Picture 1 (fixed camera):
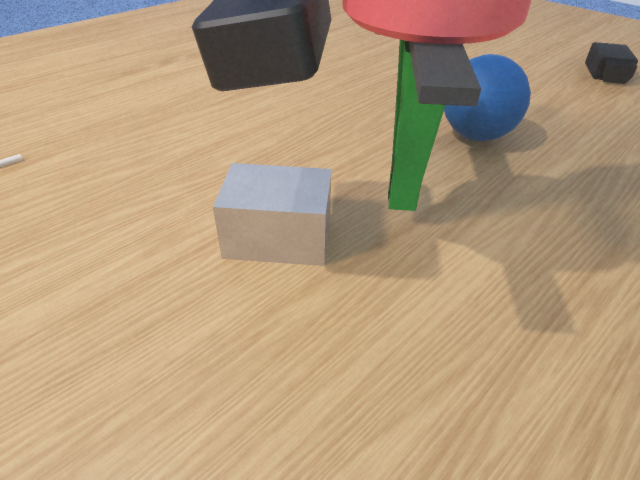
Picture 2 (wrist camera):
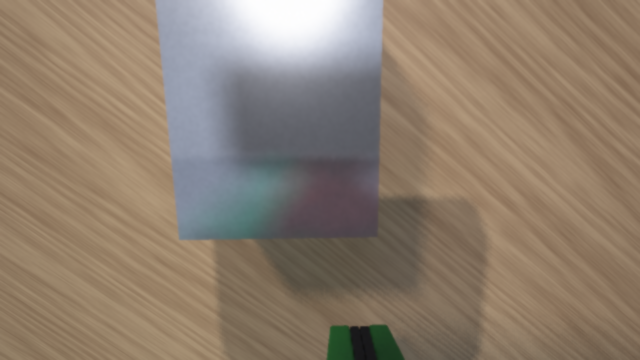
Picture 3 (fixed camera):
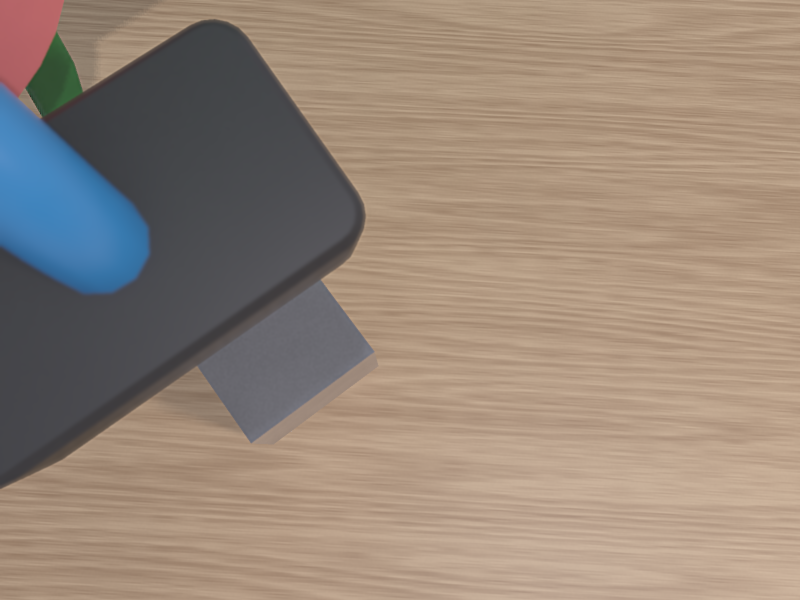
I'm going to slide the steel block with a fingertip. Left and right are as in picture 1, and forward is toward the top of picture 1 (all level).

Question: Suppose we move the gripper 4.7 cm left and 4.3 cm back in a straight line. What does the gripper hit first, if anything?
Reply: The steel block
